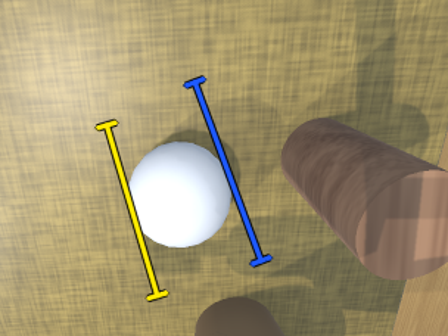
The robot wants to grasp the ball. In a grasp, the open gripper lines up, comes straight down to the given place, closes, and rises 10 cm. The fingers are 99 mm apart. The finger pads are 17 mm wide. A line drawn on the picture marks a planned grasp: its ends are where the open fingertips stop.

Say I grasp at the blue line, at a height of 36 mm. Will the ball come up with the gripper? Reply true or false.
false
